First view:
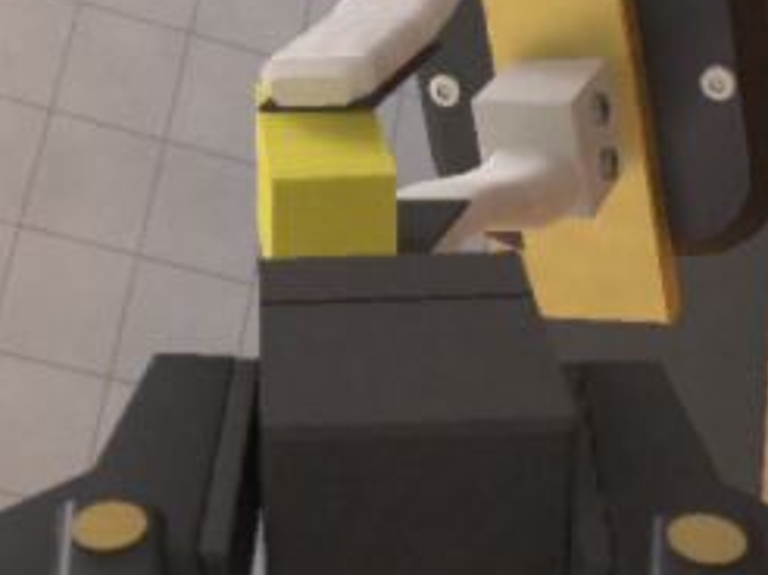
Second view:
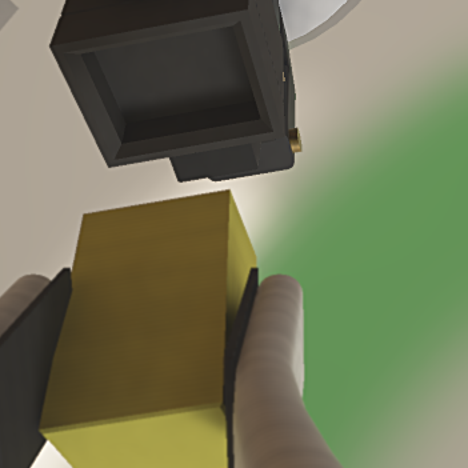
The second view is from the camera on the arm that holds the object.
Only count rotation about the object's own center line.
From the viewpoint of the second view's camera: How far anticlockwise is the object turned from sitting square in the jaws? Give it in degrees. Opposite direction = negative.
+10

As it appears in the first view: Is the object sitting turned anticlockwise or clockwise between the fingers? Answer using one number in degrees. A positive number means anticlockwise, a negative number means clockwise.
-10
